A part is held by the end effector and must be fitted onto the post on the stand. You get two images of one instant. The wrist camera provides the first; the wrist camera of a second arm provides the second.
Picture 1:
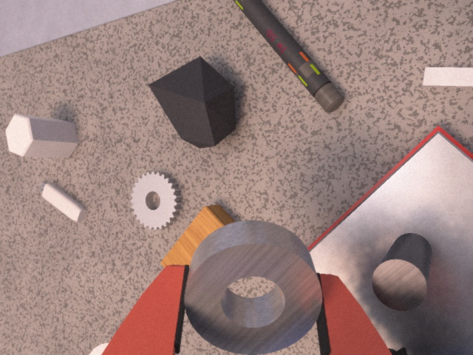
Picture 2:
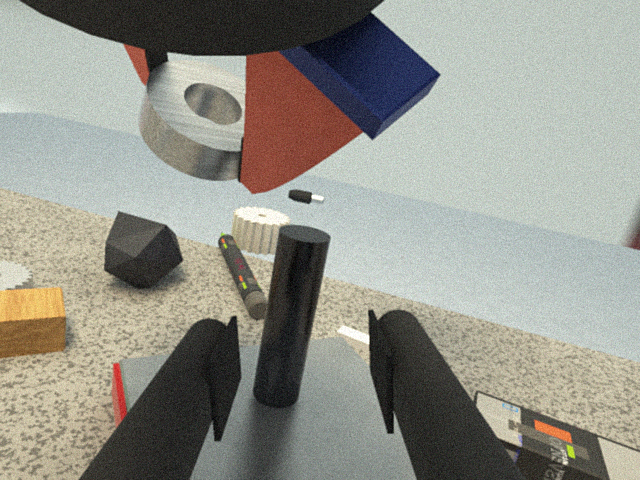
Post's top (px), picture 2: (305, 233)
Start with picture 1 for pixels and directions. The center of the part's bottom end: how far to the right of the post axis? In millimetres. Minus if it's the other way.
-40.0
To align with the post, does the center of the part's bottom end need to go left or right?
Right
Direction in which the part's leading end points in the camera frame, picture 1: [0.00, -0.38, 0.93]
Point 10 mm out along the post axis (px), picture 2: (310, 201)
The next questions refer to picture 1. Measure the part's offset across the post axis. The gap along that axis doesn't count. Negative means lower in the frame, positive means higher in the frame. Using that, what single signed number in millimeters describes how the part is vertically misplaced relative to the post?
+3.2 mm
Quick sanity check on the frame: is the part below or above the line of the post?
Above
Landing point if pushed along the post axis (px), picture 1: (277, 260)
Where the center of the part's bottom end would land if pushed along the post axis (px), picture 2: (195, 199)
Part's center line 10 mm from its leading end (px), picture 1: (252, 295)
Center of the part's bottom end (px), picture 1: (251, 274)
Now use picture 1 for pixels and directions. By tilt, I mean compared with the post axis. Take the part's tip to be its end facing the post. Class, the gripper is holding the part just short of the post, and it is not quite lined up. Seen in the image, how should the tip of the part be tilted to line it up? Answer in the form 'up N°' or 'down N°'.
down 21°
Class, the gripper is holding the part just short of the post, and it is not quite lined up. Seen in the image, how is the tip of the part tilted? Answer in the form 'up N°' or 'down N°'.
up 21°
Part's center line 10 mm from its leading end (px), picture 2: (210, 111)
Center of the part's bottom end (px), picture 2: (201, 135)
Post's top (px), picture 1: (398, 285)
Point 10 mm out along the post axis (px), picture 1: (395, 294)
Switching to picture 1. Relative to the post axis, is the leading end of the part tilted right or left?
Left
